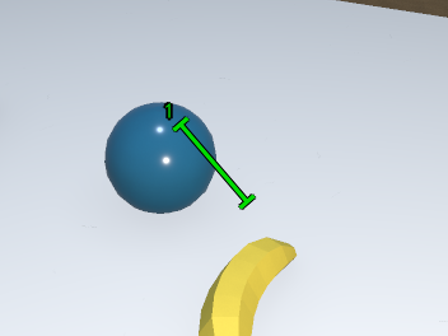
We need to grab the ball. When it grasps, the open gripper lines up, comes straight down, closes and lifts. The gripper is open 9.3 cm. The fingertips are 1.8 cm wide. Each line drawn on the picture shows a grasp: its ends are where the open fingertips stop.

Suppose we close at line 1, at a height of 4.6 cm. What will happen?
A finger hits the ball on the way in.
